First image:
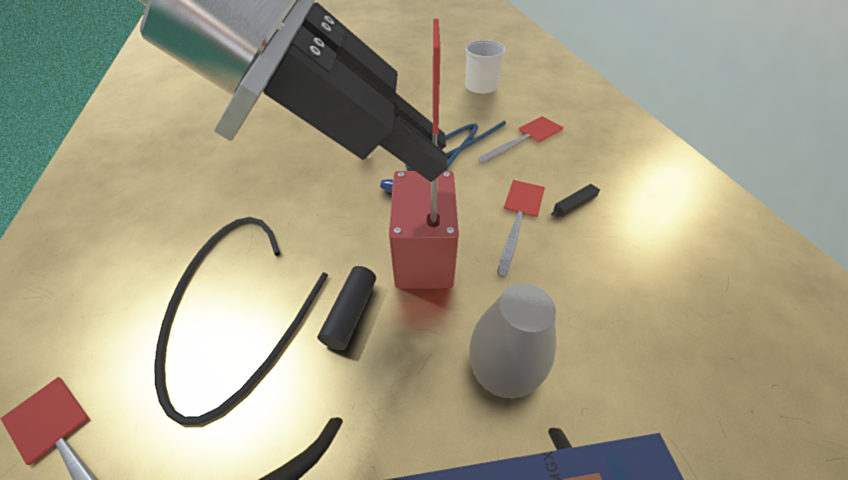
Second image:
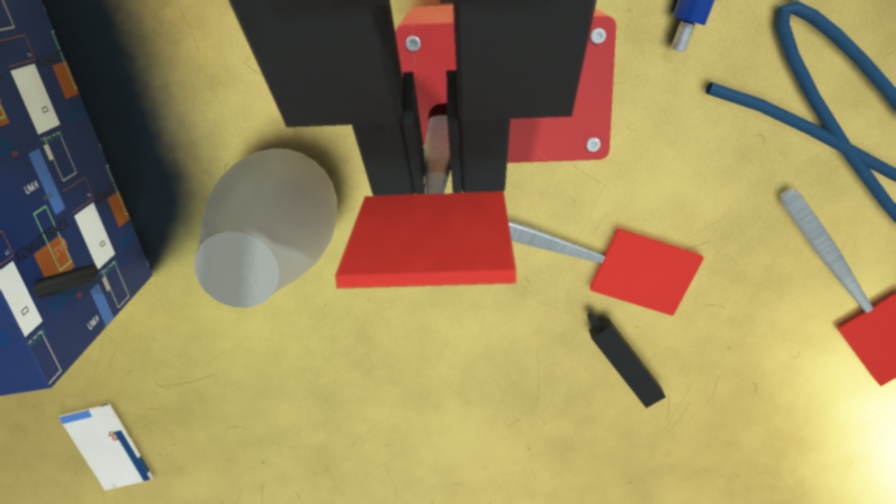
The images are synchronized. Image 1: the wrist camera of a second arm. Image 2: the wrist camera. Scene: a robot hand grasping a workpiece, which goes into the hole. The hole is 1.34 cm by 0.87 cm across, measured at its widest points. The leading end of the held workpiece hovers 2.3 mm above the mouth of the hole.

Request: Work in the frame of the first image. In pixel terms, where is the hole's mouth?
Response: [433, 219]
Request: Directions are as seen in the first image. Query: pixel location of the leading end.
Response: [433, 219]
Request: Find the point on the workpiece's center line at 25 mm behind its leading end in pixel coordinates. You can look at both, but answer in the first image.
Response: [434, 189]
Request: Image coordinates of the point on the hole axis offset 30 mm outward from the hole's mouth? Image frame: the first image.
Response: [434, 184]
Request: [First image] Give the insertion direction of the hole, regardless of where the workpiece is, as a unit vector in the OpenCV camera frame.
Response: [0.01, 0.66, 0.75]
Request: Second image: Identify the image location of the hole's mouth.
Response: [449, 116]
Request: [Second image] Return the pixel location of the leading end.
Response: [443, 119]
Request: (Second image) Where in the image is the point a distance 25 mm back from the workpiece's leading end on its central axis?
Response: [440, 140]
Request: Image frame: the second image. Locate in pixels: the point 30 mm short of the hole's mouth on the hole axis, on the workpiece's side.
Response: [447, 142]
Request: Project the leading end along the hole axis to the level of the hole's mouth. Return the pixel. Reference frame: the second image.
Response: [443, 117]
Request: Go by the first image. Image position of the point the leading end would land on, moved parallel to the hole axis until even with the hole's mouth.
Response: [433, 222]
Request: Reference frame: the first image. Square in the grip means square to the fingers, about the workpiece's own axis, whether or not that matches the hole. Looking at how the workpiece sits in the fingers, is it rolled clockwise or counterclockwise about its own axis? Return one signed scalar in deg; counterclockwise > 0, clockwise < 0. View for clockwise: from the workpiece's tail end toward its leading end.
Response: 0
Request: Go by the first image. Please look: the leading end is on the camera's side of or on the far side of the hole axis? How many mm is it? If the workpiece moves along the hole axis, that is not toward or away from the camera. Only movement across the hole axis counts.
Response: 2 mm to the camera's side
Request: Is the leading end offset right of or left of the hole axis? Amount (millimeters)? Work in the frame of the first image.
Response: 0 mm
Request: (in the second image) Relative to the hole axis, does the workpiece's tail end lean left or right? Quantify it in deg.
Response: 0°
